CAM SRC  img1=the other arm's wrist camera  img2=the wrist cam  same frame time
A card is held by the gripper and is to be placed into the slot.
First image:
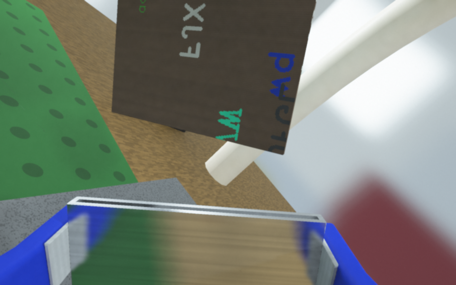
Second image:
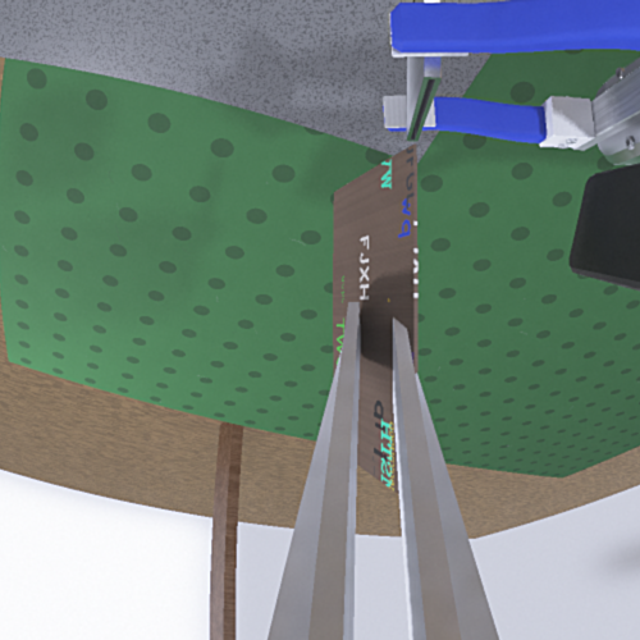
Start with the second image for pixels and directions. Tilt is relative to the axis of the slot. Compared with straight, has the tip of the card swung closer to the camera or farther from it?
farther
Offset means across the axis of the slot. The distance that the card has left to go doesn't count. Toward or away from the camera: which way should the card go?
Toward the camera
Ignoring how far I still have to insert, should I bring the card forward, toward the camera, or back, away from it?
I should bring it forward.
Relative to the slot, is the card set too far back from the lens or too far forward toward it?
Too far back from the lens, 5.5 mm.
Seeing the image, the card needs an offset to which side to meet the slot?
The right
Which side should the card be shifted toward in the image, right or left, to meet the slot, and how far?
Right, 14.3 mm
